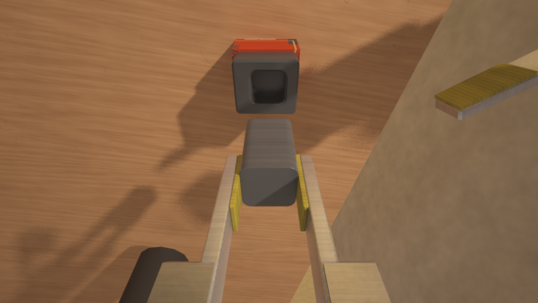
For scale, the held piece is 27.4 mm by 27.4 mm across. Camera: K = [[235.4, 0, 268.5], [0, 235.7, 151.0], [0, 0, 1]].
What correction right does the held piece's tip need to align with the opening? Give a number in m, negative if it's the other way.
-0.0009

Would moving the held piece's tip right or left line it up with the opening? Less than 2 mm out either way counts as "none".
none

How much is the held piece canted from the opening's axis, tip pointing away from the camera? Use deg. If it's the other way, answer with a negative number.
0

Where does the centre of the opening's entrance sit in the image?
[267, 89]

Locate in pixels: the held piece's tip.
[268, 137]

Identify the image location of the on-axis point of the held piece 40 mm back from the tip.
[268, 182]

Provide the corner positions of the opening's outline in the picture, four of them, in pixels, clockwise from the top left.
[250, 71], [285, 71], [284, 104], [251, 104]

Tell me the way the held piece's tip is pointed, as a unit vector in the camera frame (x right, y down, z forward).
[0.00, -0.62, 0.79]

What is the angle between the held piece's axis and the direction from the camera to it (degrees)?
35°

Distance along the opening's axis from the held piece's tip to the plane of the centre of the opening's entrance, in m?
0.0719 m

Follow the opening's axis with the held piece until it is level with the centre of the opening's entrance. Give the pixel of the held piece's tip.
[268, 90]

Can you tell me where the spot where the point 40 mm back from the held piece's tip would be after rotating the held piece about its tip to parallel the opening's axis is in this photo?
[268, 182]
